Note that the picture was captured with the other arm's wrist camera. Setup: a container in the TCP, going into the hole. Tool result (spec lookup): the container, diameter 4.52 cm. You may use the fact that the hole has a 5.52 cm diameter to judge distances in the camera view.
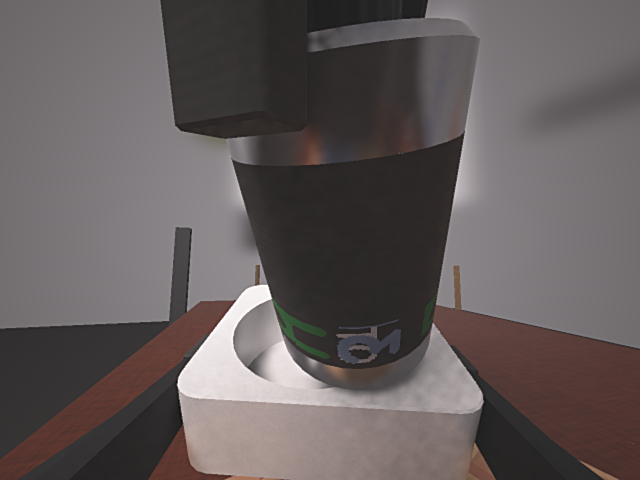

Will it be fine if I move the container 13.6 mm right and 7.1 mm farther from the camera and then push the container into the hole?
No. That move goes the wrong way. Tilt the container's tail end 6° right and 17° farther from the camera, pivoting on its leading end. Move the container 13.6 mm left and 7.1 mm farther from the camera. Then push it straight in.

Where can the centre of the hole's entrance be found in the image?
(312, 325)

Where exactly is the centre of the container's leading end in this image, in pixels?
(352, 320)

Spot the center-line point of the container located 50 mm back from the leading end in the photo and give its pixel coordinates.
(342, 164)

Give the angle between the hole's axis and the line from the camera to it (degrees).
57°

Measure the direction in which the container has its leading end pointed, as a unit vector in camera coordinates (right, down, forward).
[0.12, 0.86, 0.50]

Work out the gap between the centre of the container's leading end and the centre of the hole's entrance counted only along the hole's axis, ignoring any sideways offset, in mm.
7.3 mm

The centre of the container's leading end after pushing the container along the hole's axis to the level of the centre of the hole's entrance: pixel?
(351, 340)

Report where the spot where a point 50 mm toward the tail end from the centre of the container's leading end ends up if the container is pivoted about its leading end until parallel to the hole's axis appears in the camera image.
(361, 158)
